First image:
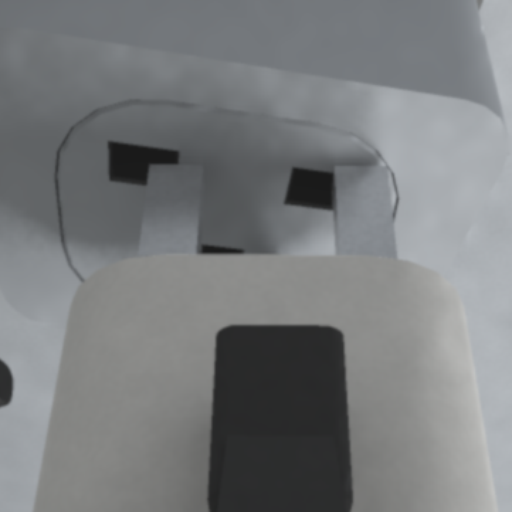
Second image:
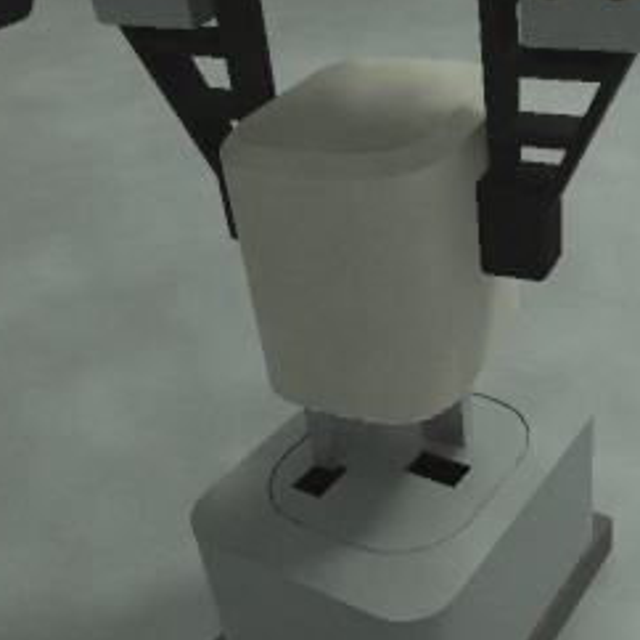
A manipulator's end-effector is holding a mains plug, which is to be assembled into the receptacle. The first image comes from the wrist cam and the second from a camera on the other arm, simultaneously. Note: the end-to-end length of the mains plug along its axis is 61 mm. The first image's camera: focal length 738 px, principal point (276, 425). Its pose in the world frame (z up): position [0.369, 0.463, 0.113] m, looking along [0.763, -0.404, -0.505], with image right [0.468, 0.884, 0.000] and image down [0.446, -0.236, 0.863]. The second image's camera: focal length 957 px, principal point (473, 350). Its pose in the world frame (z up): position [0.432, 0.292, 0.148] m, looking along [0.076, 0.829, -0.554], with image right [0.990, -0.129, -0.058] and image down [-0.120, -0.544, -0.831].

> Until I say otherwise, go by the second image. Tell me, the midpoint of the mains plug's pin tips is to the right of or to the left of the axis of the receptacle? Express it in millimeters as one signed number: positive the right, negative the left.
1.9
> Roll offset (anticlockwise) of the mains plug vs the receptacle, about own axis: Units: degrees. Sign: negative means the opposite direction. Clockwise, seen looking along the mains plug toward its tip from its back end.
9
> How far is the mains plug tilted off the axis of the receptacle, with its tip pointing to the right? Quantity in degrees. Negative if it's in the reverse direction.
0
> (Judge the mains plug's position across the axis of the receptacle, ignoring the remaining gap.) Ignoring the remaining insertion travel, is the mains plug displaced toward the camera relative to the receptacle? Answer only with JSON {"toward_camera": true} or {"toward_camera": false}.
{"toward_camera": false}
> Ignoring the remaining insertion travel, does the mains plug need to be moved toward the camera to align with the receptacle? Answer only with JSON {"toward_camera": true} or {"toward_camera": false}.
{"toward_camera": true}
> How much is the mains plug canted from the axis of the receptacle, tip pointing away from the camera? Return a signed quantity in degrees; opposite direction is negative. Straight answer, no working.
0
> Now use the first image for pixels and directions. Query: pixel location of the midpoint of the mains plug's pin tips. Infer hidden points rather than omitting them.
(268, 232)
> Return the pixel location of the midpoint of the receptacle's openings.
(224, 233)
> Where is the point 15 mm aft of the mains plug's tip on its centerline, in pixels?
(268, 322)
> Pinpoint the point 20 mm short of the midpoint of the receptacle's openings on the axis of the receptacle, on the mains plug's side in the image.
(219, 355)
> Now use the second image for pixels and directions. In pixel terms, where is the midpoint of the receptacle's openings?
(401, 456)
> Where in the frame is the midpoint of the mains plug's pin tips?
(409, 431)
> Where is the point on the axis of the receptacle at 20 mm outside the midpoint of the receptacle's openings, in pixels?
(389, 361)
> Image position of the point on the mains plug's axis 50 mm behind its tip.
(377, 169)
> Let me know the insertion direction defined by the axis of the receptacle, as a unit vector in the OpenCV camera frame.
[0.06, 0.83, 0.55]
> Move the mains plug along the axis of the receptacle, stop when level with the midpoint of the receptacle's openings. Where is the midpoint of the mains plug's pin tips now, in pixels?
(410, 434)
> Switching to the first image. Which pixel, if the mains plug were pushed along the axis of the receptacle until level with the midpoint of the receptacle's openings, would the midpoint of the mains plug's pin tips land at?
(268, 228)
